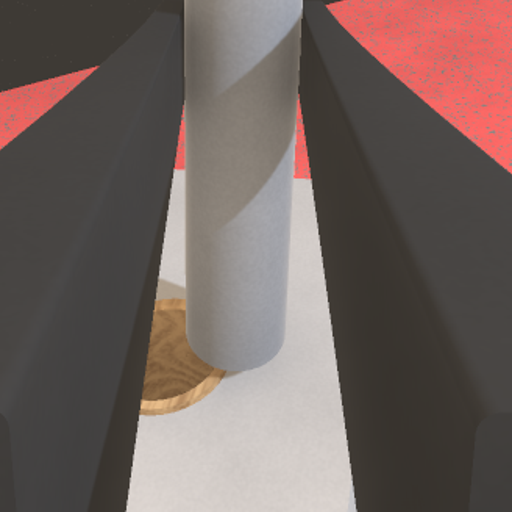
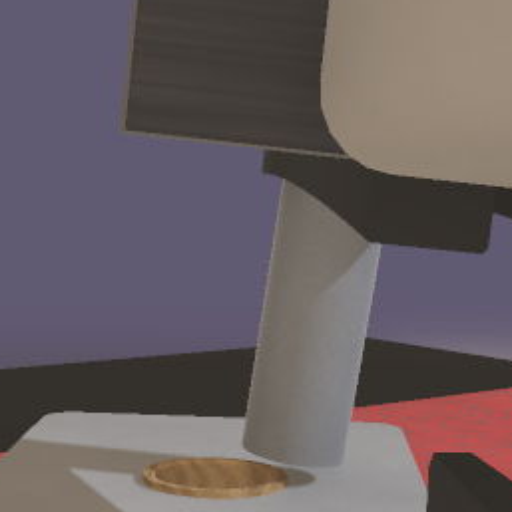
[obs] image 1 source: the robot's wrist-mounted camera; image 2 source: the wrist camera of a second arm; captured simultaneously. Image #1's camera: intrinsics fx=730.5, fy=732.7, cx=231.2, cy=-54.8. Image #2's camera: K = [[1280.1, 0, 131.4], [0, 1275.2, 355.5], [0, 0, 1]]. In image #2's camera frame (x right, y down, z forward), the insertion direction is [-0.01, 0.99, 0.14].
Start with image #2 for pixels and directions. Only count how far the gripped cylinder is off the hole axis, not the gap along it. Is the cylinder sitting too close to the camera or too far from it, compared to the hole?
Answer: Too far
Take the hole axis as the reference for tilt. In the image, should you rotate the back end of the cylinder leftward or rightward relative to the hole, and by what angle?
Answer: Leftward, 7.2°
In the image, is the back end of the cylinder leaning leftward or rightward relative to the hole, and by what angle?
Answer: Rightward, 7.2°
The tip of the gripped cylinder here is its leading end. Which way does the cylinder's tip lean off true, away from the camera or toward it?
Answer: Away
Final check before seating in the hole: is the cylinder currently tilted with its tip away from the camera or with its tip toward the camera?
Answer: It is tilted with its tip 2.4° away from the camera.
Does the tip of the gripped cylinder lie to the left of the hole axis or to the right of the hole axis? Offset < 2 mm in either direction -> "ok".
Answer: right
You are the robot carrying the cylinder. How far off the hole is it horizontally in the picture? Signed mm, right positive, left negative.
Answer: +16 mm
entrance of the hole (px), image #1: [162, 348]
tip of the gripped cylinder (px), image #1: [235, 327]
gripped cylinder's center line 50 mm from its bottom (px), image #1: [240, 123]
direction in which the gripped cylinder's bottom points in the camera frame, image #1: [-0.02, 0.95, 0.33]
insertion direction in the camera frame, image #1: [0.10, 0.96, 0.26]
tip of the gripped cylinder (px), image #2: [292, 451]
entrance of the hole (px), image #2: [214, 473]
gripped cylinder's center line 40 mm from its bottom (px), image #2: [324, 261]
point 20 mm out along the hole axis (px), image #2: [217, 377]
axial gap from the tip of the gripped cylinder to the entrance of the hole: 4 mm
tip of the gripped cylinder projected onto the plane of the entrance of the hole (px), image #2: [291, 472]
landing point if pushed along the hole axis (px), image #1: [237, 344]
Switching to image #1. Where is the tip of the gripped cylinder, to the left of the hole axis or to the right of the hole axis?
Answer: right
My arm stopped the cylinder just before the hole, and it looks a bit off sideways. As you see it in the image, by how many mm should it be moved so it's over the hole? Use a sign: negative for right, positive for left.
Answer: +16 mm
